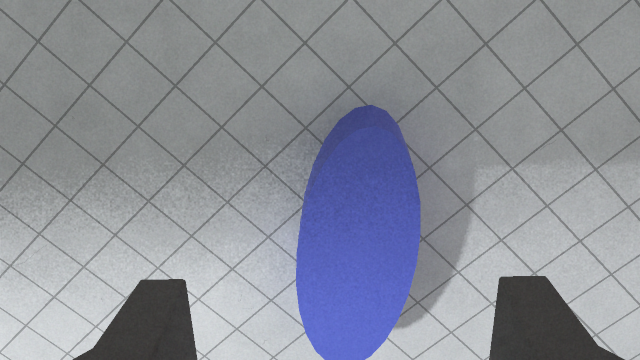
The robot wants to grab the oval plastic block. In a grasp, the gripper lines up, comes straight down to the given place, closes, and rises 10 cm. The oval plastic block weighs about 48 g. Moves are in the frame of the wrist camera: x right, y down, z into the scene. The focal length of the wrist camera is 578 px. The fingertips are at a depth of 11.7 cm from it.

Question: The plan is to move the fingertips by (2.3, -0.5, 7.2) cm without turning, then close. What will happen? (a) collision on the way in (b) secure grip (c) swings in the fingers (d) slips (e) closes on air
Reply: a

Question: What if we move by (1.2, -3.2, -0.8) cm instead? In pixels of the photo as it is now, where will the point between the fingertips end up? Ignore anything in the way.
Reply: (405, 168)
